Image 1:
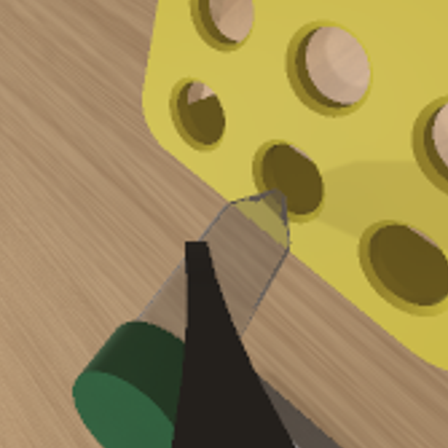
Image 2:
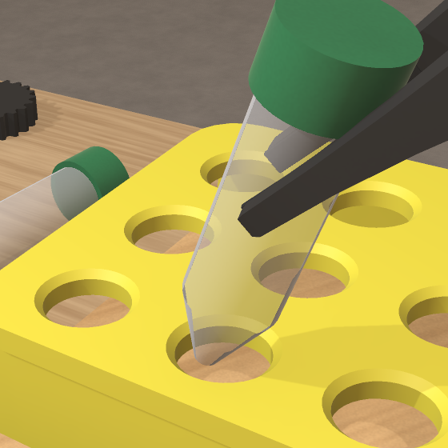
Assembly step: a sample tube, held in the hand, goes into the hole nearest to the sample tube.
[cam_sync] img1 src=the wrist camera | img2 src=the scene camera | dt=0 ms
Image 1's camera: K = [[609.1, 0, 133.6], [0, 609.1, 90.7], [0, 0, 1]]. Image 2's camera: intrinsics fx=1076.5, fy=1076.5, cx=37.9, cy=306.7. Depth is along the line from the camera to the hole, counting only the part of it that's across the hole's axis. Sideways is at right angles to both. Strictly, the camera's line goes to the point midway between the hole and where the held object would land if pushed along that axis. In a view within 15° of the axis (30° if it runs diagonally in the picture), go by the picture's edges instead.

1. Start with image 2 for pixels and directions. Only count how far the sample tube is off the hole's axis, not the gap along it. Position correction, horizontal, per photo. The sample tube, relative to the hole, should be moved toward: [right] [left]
Right

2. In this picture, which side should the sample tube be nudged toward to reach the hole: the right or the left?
It should be nudged toward the right.

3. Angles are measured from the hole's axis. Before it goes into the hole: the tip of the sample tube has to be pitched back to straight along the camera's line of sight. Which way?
Toward the lens

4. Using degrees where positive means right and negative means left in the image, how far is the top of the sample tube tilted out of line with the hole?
16°

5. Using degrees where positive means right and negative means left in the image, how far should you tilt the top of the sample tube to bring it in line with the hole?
-16°

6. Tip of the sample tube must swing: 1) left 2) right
2

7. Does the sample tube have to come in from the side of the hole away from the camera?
No
